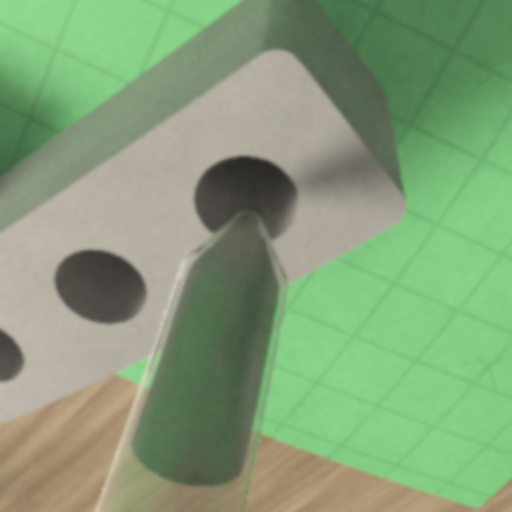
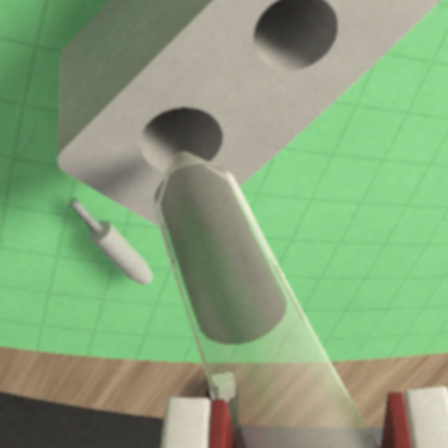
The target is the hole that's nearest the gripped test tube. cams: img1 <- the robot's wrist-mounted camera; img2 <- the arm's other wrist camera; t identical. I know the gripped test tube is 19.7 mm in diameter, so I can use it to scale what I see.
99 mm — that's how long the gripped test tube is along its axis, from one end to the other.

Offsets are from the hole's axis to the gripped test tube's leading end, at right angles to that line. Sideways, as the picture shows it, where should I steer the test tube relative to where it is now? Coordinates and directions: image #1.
Further left
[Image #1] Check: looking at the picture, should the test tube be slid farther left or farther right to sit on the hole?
Farther left
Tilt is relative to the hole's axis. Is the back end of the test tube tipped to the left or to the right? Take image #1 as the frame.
left
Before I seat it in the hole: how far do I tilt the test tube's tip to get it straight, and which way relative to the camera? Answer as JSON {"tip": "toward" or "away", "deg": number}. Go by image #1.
{"tip": "away", "deg": 7}
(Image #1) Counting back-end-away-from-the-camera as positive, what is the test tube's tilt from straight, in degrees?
7 degrees
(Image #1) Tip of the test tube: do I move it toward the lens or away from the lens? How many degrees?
Away from the lens, 7°
